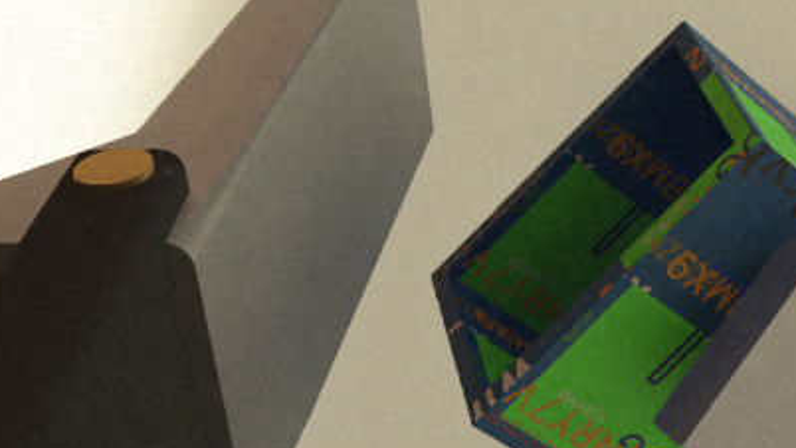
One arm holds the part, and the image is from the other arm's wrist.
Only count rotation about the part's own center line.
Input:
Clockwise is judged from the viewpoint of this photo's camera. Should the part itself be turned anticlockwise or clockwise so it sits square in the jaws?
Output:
Anticlockwise
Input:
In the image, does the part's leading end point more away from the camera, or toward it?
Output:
Toward
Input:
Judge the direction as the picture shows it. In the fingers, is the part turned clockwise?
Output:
Yes
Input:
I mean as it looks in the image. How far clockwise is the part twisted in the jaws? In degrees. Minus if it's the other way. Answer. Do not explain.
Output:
+17
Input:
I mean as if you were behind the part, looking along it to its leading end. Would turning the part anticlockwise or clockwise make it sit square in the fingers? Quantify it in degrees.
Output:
17° clockwise
